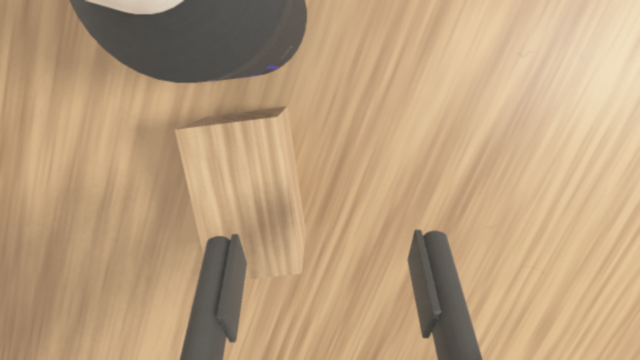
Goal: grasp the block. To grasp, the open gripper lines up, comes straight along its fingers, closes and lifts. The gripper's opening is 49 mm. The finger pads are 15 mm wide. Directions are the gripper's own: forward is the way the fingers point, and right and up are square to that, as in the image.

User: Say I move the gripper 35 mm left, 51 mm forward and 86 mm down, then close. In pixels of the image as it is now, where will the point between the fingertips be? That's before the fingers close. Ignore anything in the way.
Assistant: [262, 260]

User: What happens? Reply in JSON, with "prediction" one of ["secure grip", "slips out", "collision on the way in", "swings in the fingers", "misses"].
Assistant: {"prediction": "misses"}

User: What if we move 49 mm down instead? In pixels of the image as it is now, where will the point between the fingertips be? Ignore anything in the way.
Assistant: [328, 319]

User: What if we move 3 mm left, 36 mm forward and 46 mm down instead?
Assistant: [320, 238]
